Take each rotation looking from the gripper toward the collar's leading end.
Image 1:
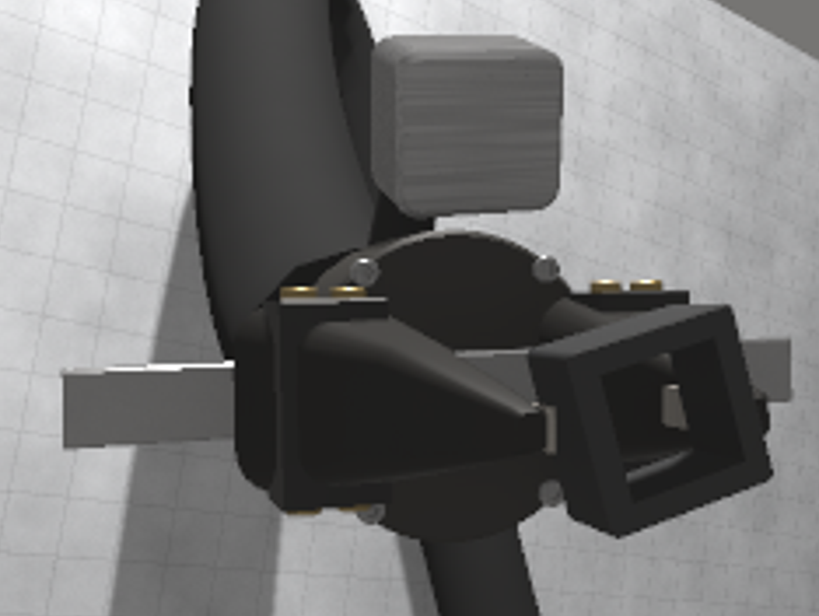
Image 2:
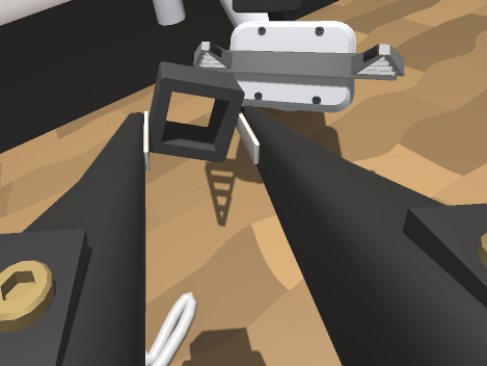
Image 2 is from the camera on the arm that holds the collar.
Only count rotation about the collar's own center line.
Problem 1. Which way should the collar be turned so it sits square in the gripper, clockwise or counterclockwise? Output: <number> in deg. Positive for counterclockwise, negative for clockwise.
14
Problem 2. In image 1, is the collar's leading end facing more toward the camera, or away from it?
Toward
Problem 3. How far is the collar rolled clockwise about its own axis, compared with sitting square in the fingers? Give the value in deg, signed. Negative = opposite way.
14
